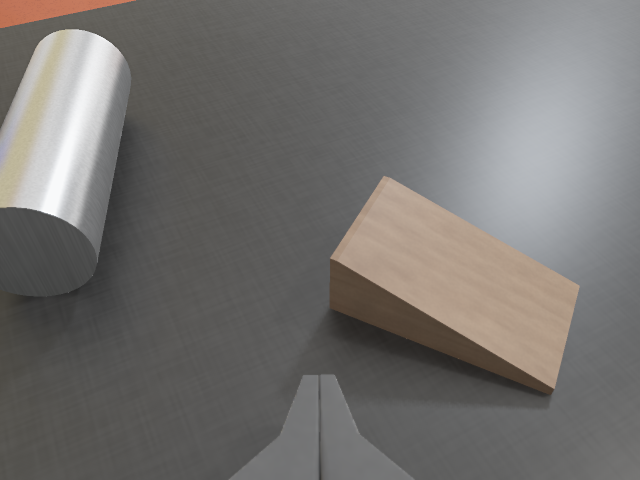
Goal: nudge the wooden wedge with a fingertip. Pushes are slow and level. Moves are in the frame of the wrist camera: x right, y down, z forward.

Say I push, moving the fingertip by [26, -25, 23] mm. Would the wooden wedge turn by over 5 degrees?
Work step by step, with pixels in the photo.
The push goes from [319, 407] to [416, 289].
In the photo, it goes mostly up.
The center of mass is at [431, 274]. Projected to the push's height, it's at [433, 267].
The push's line passes through the center of mass.
Pushing up, through the center of mass, slides it with almost no turn.
Answer: No
